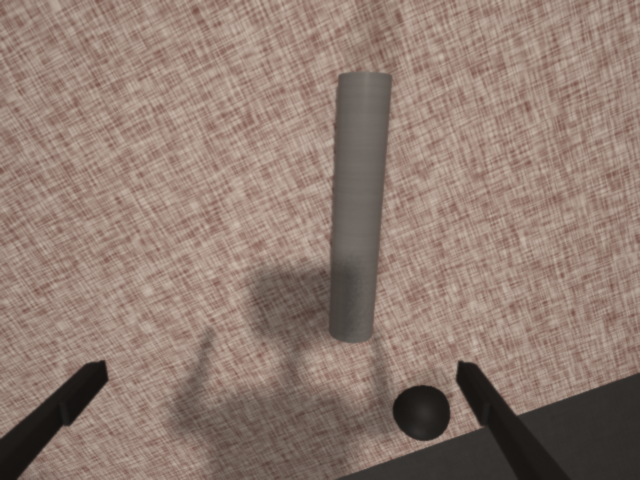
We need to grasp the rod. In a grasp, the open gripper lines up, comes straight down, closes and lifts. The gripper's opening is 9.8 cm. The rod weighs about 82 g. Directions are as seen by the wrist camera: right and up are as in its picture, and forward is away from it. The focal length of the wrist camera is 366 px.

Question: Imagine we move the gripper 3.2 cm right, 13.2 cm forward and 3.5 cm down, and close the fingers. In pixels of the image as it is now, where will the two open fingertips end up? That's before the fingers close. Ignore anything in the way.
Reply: (277, 351) and (429, 351)

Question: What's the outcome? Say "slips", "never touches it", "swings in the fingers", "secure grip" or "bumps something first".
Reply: never touches it

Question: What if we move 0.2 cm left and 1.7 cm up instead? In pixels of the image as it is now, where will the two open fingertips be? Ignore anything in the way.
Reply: (101, 309) and (449, 310)

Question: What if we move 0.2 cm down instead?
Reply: (107, 375) and (456, 375)

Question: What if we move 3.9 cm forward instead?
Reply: (165, 332) and (418, 333)

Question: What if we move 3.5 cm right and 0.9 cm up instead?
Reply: (231, 337) and (579, 337)
